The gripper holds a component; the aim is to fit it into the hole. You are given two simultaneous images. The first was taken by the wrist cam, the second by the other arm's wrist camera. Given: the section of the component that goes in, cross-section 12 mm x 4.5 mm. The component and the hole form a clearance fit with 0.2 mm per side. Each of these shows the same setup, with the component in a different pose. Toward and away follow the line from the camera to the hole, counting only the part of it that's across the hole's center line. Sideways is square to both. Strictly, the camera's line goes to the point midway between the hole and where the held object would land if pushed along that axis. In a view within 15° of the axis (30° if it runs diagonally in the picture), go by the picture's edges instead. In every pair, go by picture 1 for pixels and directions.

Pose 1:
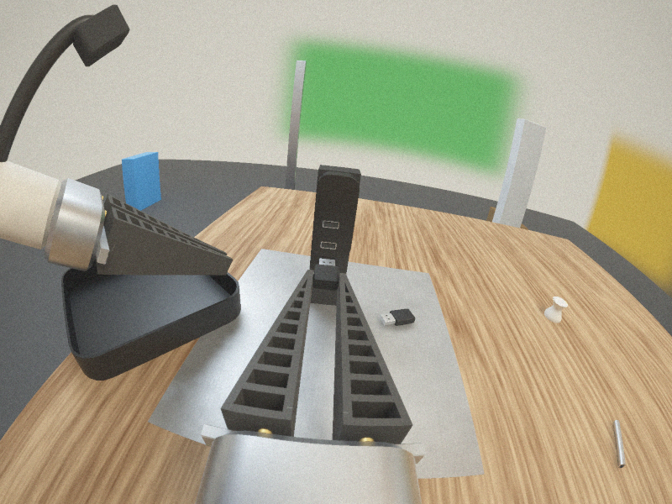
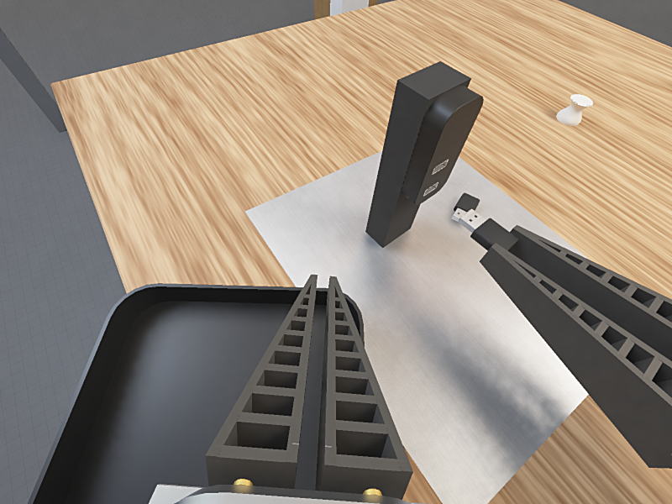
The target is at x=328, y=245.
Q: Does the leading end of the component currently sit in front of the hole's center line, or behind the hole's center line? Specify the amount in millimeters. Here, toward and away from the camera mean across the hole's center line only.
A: 0 mm

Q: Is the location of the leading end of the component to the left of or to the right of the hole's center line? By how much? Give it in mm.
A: 0 mm

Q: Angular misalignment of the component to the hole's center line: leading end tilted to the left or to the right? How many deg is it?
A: 0 degrees

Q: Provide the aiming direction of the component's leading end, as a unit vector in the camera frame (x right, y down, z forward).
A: [0.01, -0.45, 0.89]

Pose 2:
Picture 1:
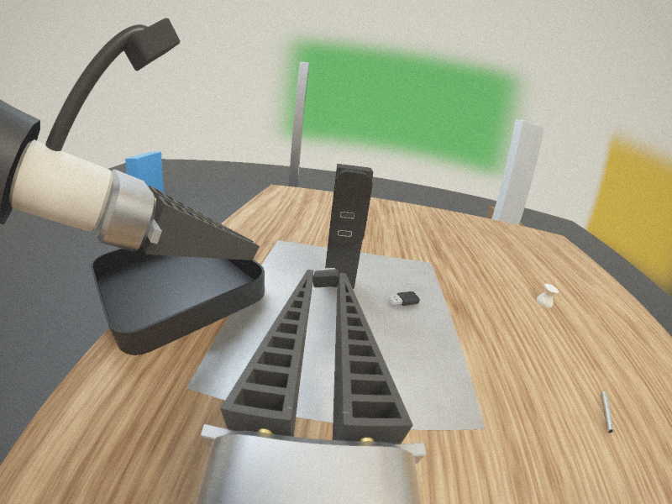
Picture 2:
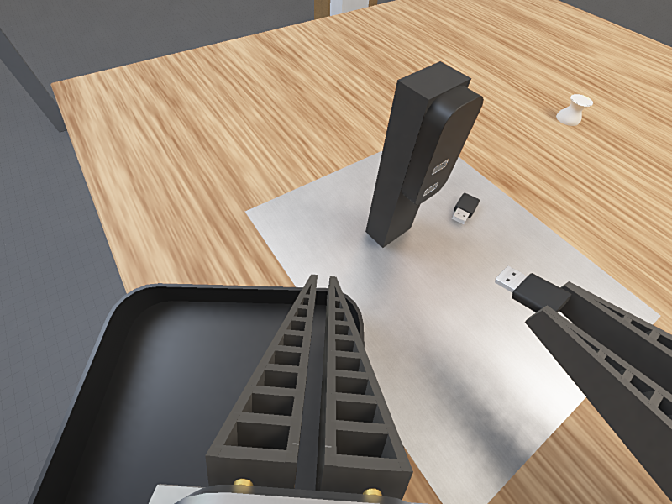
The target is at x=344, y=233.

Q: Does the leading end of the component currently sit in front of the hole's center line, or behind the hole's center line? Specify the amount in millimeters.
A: Behind, 3 mm

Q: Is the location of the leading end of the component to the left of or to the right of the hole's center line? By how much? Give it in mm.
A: Left, 15 mm

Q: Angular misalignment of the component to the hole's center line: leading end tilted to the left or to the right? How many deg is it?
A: 0 degrees

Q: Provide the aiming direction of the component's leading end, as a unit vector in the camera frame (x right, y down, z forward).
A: [0.01, -0.15, 0.99]

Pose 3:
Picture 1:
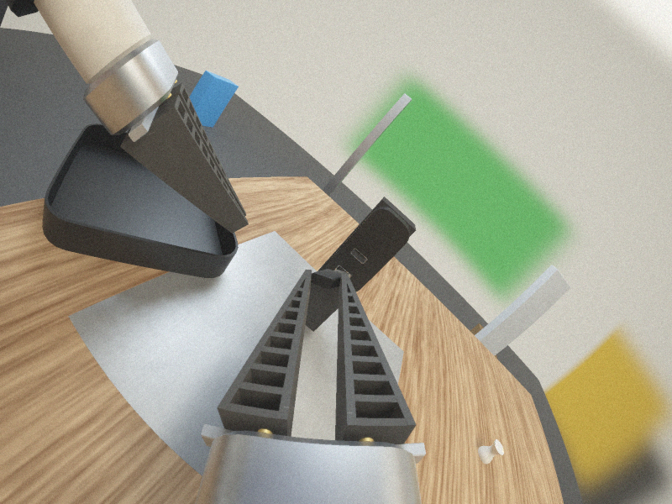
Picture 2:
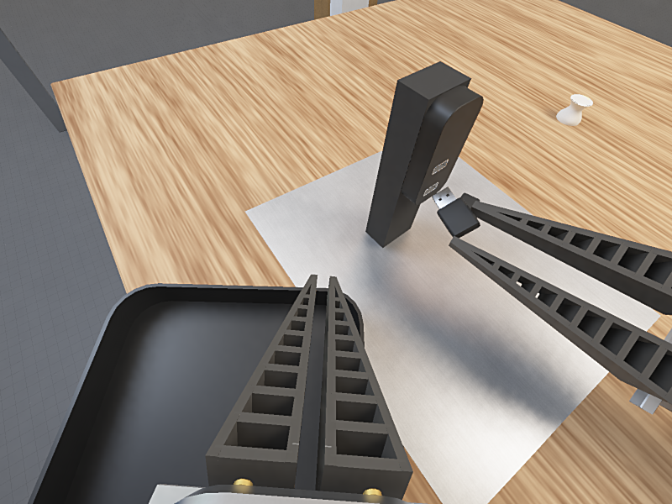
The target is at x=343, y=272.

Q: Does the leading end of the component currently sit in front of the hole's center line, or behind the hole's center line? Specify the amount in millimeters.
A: In front, 2 mm

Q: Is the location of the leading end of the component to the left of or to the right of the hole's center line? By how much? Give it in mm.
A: Right, 1 mm

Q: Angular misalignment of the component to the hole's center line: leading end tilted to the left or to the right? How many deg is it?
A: Right, 19 degrees

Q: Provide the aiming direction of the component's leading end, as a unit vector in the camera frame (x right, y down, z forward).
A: [0.48, -0.07, 0.88]

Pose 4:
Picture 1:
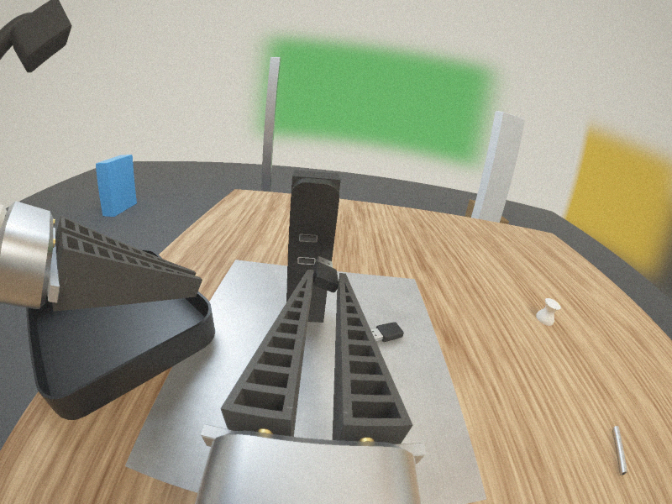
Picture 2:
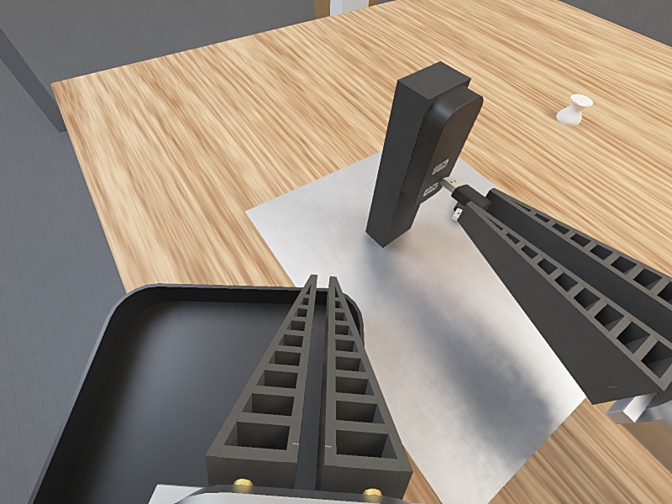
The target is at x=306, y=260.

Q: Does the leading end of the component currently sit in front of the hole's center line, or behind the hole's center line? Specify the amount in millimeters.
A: 0 mm

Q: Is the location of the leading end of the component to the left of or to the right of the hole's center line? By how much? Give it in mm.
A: Right, 14 mm

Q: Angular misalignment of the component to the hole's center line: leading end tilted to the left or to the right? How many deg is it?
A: 0 degrees

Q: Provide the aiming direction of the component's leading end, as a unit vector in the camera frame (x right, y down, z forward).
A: [-0.07, -0.46, 0.88]

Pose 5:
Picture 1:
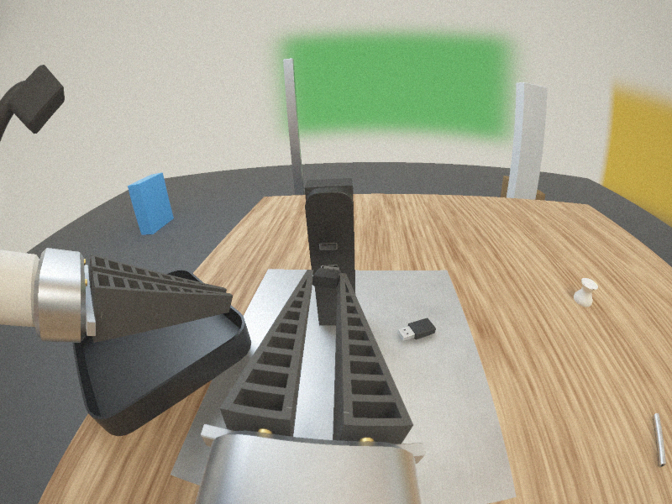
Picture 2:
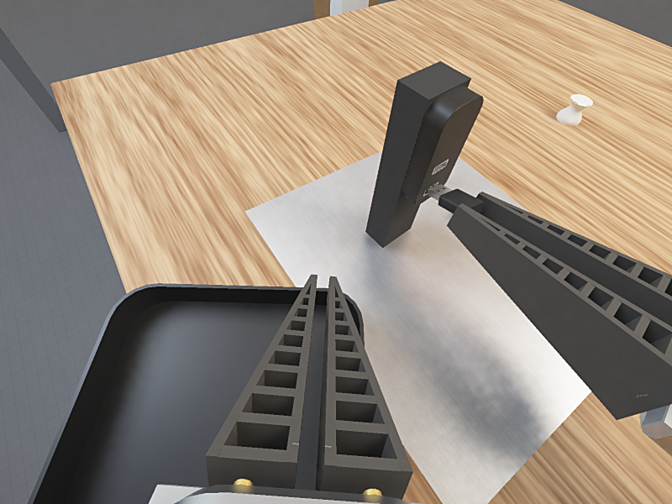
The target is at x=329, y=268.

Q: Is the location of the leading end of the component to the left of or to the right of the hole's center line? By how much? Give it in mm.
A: Right, 2 mm

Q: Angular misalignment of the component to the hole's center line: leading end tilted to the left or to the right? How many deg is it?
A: Right, 8 degrees

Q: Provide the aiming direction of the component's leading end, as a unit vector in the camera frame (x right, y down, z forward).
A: [0.14, -0.21, 0.97]
